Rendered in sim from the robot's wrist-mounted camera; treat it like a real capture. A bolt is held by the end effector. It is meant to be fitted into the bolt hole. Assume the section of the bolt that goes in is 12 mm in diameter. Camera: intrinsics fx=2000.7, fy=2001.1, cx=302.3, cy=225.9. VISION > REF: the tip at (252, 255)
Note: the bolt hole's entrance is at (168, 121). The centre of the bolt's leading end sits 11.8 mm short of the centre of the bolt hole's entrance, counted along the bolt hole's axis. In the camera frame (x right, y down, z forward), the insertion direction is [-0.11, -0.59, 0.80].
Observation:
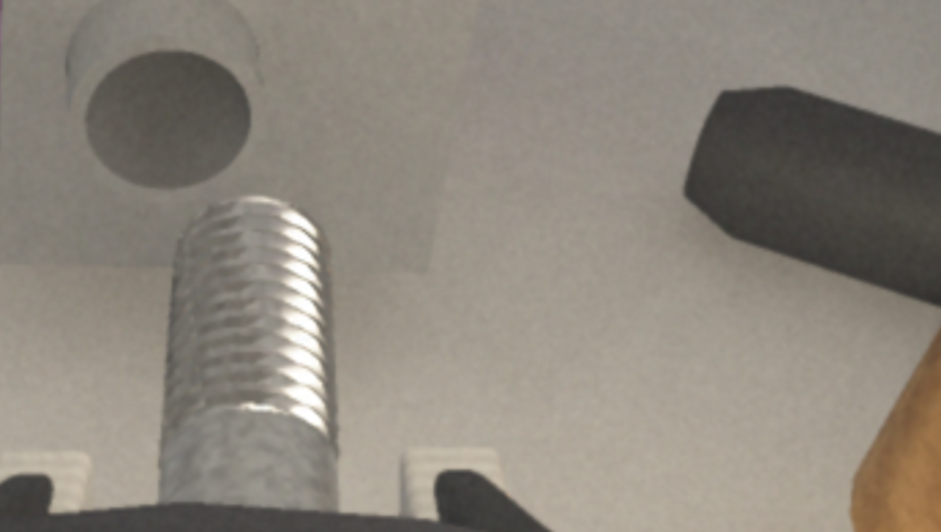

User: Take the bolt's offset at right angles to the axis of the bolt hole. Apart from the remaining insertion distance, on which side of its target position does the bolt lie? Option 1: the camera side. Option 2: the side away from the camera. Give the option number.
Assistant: 2
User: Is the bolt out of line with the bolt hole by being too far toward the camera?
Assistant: No
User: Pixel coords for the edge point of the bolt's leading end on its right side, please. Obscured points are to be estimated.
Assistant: (329, 250)
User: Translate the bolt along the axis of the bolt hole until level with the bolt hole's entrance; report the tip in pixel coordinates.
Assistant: (238, 166)
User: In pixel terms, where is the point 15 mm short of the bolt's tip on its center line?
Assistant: (250, 387)
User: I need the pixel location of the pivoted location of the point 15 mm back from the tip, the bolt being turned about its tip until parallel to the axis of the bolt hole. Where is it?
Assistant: (272, 386)
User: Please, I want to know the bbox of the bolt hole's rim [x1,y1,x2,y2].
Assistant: [85, 50, 251, 189]
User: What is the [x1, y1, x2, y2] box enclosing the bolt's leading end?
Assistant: [175, 193, 328, 315]
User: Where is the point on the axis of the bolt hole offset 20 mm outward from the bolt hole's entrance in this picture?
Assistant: (185, 277)
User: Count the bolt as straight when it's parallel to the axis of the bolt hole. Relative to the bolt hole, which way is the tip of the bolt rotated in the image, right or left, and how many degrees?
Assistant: Right, 6 degrees
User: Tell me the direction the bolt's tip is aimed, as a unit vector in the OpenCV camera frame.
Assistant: [-0.01, -0.59, 0.81]
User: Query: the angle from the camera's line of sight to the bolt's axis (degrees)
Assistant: 37 degrees
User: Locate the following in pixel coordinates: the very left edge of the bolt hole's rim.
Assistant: (86, 131)
